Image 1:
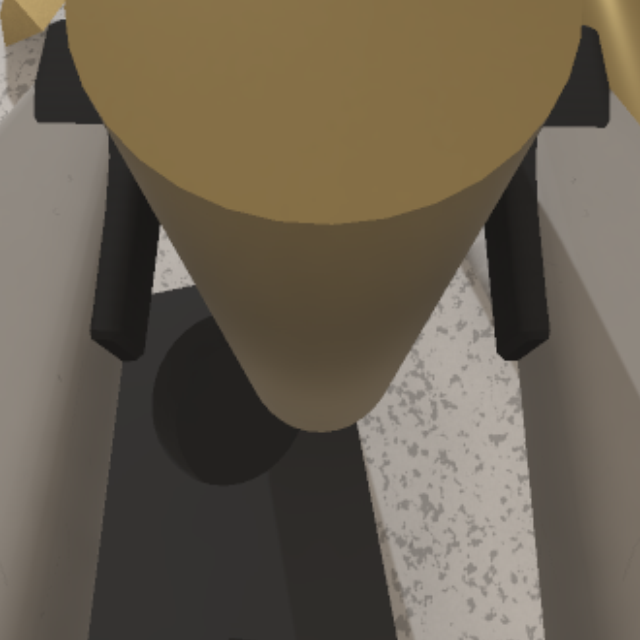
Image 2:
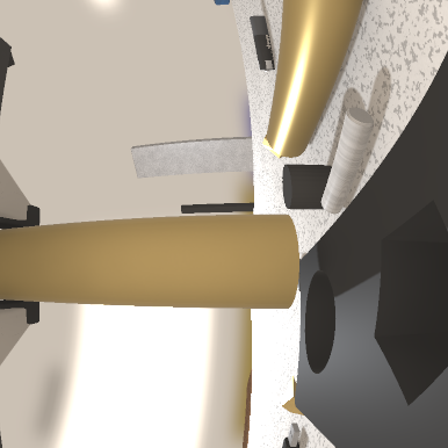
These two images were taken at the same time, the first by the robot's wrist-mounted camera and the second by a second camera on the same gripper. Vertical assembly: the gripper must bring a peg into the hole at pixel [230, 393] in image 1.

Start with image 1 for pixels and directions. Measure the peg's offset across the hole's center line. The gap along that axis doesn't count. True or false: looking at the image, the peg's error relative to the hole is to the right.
True

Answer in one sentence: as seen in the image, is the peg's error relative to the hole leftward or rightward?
Its error is rightward.

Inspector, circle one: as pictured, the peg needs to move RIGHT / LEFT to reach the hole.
Left

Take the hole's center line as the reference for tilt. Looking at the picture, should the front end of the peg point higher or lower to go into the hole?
lower

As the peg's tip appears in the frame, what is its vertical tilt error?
Tip tilted up

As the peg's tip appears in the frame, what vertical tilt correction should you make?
Tip tilted down

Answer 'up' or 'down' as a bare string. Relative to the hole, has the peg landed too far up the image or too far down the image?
up
